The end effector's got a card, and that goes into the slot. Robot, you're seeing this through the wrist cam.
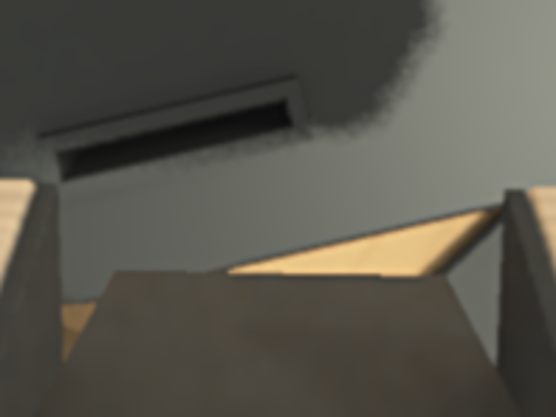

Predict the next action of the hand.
Swing the card's tail end 7 deg toward the bottom of the picture, pivoting on its leading end. Roll it 14 deg anticlockwise, as seen from its tail end. Shift the card 11 mm to the left. Then slide it straight in.
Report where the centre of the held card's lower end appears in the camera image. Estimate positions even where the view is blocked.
(280, 287)
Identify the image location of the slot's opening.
(173, 140)
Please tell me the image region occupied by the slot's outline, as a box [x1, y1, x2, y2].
[54, 99, 292, 181]
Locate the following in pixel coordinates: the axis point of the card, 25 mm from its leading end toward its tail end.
(278, 403)
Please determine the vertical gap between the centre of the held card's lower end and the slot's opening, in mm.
41 mm
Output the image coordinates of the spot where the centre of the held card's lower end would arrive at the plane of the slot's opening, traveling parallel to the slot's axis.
(278, 139)
